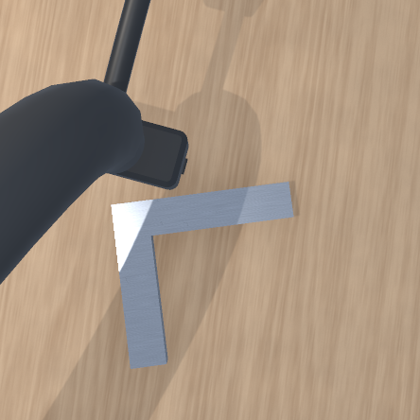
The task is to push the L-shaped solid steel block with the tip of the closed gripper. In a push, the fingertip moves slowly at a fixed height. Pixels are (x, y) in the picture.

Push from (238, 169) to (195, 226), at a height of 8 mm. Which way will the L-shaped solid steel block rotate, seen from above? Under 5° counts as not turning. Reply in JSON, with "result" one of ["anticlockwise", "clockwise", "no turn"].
{"result": "clockwise"}
